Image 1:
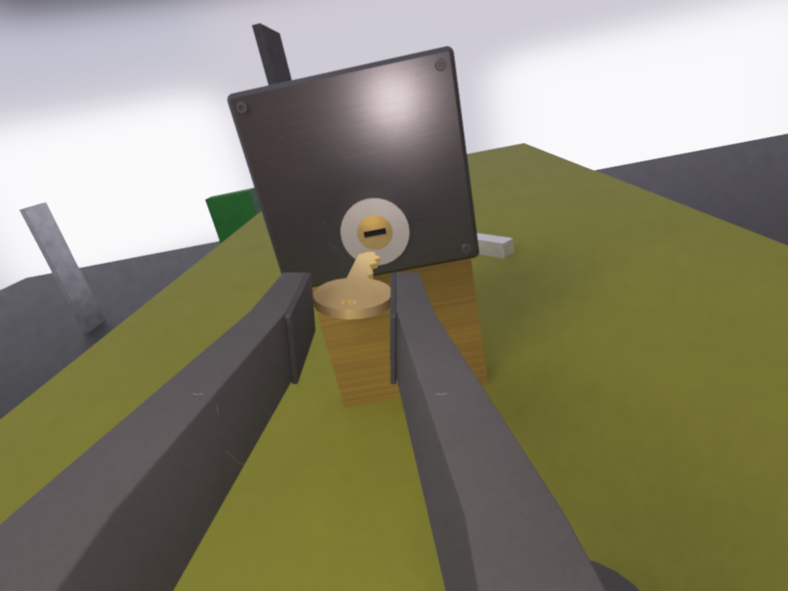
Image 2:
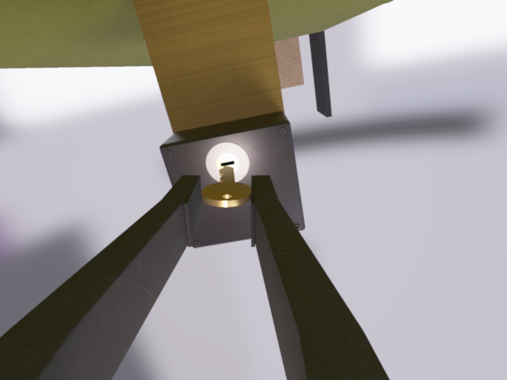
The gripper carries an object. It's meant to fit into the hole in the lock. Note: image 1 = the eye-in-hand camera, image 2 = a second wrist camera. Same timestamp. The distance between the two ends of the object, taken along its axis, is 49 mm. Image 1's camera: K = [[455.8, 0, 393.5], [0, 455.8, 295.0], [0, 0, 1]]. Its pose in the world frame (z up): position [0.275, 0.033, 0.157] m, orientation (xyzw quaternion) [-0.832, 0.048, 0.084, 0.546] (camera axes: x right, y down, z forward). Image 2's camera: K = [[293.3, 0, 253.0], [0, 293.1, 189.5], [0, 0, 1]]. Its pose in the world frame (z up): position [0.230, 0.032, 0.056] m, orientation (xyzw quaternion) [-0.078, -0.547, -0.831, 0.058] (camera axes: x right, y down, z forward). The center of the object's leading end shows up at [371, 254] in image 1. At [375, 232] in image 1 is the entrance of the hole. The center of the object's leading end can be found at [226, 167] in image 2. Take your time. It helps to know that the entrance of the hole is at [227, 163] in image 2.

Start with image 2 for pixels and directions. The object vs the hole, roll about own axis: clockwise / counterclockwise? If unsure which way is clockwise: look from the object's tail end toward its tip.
clockwise

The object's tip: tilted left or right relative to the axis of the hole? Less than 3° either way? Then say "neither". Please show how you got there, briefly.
Tip at [226, 167]
30 mm back along its center line: [226, 186]
If it were straight, that would be at [220, 187]
The difference has a component of 5.4 px right
At about 2.08 px/mm, that's 5.4 / 2.08 = 2.6 mm
Its tail end leans asin(2.6 / 30) = 5° that way, so its tip points left
So: left

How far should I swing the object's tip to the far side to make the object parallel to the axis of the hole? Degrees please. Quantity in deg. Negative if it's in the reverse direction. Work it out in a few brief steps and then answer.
If it were straight, the object would be seen about 20° from end-on
It's seen about 18° from end-on
Its tail end leans 20 - 18 = 2° to the near side, so its tip points to the far side
So: -2

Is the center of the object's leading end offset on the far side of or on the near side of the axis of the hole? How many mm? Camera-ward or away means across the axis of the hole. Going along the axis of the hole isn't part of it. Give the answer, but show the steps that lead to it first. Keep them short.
Image 2: tip at [226, 167], hole at [227, 163]
Image 1: tip at [371, 254], hole at [375, 232]
Let g be the gap along the axis, d the offset away from image 2's camera, and s the offset to the right in image 2
s ≈ -0.2 mm
In image 2 it looks 2.4 mm out along the axis: 0.32 g + 0.95 d = 2.4
In image 1 it looks 8.0 mm out along the axis: 0.27 g - 0.96 d - 0.12 s = 8.0
Solving: g = 17.5 mm, d = -3.4 mm
So: 3.4 mm to the near side
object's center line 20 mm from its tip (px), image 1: [362, 274]
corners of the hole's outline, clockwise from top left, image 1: [363, 231], [385, 227], [386, 233], [364, 238]
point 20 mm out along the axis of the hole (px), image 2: [224, 174]
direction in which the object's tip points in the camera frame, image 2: [-0.09, -0.38, 0.92]
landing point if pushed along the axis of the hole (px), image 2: [228, 158]
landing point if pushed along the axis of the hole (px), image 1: [373, 240]

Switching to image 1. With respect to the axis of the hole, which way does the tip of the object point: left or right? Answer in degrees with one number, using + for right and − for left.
5

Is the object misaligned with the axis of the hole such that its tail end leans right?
no

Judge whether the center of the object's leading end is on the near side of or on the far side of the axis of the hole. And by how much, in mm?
3.4 mm to the far side

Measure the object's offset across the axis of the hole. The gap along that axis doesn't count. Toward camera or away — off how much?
3.4 mm away from the camera.
